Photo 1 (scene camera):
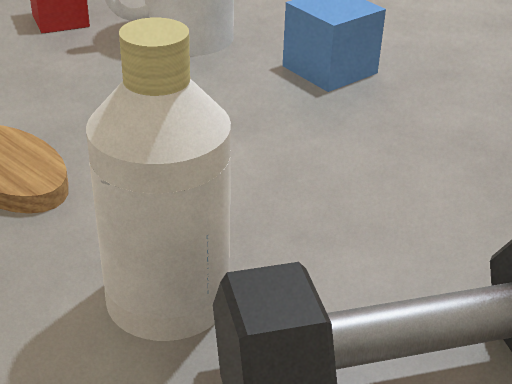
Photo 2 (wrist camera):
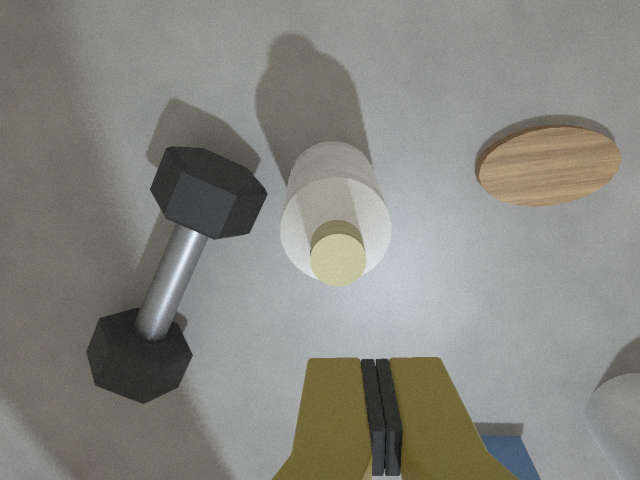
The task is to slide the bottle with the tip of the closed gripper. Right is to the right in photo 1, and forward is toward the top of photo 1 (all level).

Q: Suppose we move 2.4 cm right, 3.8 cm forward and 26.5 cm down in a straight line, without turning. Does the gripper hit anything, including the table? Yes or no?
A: Yes
